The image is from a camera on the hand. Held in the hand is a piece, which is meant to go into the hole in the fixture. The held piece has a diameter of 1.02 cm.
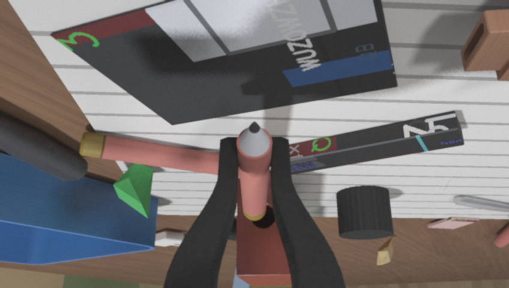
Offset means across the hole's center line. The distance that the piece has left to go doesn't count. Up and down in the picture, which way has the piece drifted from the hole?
Down
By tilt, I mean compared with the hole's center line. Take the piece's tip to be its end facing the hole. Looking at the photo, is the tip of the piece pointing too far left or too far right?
It's pointing too far left.
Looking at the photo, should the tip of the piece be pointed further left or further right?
It should be pointed further right.
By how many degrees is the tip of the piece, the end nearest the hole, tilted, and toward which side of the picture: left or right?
6° to the left
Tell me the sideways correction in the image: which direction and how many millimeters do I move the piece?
Right, 1.2 mm
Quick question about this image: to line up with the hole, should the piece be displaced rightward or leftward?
It should be displaced rightward.
